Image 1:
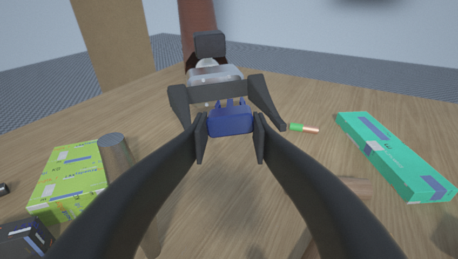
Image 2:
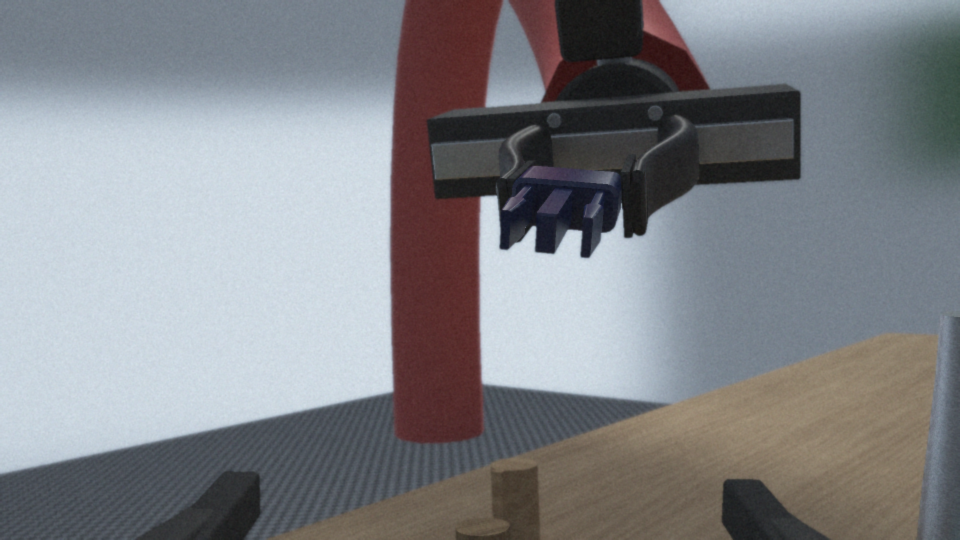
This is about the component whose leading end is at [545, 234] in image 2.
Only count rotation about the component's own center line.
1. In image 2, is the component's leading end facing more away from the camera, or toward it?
Toward
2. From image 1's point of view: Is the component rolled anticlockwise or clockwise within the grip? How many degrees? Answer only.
Anticlockwise, 8°
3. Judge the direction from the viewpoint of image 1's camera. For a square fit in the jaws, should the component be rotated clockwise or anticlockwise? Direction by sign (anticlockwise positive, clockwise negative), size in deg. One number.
-8
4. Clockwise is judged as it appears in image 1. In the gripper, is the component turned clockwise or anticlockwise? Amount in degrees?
Anticlockwise, 8°
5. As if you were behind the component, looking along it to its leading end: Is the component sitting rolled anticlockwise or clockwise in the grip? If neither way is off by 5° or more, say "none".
Anticlockwise
